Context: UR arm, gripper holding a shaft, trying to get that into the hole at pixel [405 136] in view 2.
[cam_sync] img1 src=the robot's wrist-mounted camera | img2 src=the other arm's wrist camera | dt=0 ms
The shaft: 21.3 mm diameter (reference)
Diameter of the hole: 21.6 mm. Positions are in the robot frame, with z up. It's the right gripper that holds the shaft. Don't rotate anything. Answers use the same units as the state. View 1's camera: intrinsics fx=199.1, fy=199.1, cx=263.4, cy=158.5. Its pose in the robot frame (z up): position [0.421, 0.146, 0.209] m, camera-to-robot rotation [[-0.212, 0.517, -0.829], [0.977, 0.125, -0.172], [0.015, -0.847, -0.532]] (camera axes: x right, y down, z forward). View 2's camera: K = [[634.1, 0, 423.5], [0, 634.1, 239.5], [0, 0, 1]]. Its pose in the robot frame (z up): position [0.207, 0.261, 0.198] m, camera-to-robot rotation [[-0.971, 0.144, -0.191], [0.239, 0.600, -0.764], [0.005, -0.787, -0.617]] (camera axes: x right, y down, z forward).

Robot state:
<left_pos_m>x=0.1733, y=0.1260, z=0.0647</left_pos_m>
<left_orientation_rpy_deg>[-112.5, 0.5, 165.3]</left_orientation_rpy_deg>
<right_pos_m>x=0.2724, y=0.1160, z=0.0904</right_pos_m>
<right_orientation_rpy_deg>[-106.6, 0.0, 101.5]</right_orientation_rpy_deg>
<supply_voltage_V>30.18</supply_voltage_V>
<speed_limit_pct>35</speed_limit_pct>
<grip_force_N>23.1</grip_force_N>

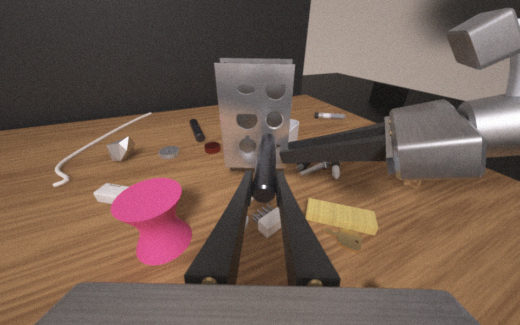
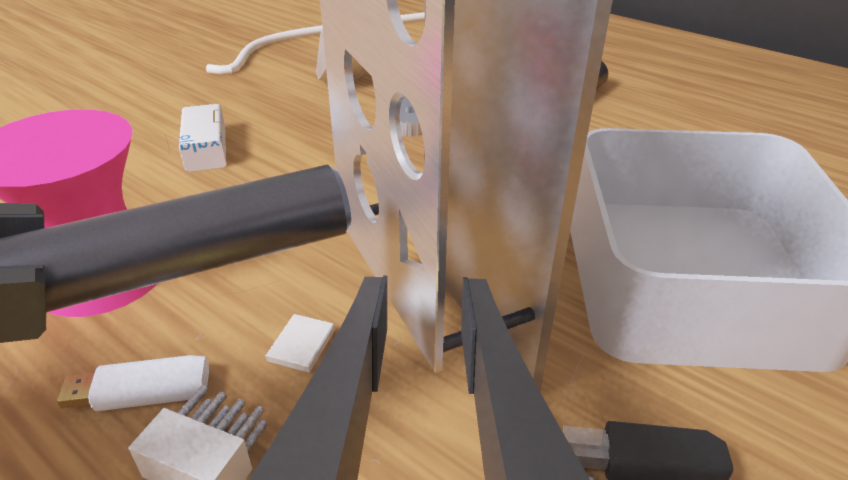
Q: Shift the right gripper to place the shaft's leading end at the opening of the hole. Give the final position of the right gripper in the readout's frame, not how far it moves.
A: x=0.2537, y=0.1203, z=0.1107
